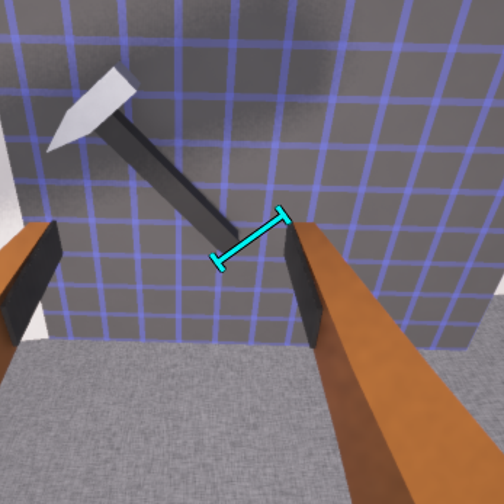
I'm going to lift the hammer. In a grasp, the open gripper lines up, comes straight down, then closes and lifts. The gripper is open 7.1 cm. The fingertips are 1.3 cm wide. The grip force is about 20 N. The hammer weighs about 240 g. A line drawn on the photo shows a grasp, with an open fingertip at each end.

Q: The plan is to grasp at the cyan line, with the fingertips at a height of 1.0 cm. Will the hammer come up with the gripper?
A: No.
